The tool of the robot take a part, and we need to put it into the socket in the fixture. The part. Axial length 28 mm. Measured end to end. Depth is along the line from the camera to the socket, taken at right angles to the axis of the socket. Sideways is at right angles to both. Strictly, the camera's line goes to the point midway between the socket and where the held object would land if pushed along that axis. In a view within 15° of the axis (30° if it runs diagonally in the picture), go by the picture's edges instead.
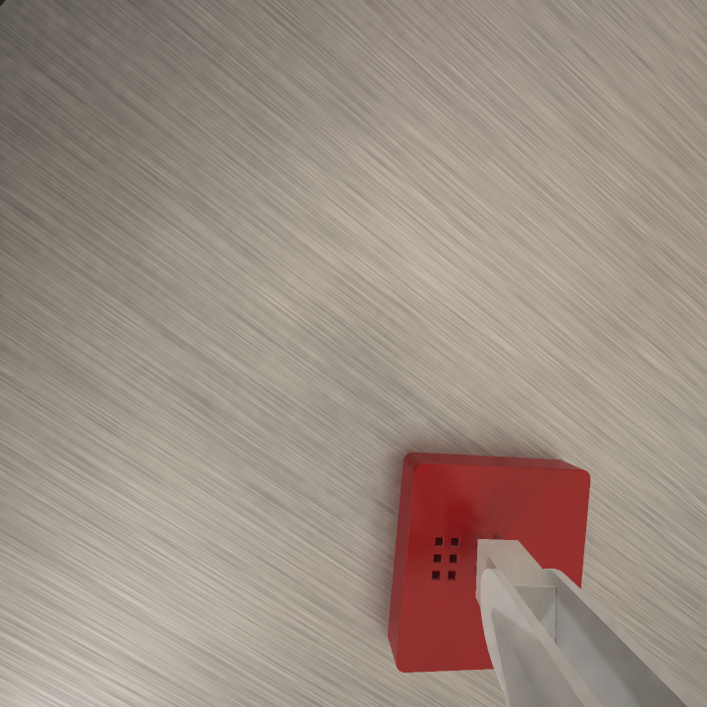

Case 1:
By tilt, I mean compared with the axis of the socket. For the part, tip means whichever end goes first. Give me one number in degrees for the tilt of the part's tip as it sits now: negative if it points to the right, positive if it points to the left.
-6°

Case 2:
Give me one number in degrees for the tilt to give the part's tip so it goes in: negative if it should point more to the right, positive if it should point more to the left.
+6°

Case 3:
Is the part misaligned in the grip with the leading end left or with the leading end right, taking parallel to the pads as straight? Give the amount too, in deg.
0 degrees

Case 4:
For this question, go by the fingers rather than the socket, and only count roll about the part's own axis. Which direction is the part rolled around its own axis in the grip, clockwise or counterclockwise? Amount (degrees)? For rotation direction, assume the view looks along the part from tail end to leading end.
clockwise, 2 degrees

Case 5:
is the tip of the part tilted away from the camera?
yes

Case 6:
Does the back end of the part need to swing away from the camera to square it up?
Yes

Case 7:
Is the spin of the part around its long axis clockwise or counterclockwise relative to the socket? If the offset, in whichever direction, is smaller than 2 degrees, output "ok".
counterclockwise

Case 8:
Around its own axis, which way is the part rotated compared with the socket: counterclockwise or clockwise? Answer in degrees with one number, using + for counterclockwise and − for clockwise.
3

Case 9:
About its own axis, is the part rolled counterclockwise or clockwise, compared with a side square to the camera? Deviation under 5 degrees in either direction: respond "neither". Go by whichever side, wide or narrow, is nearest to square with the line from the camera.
clockwise
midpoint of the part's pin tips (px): (485, 552)
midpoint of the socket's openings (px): (445, 558)
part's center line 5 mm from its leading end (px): (492, 561)
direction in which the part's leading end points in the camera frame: [0.00, 0.00, 1.00]
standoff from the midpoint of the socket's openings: 3.8 mm
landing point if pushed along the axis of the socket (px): (479, 545)
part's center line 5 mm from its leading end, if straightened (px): (494, 561)
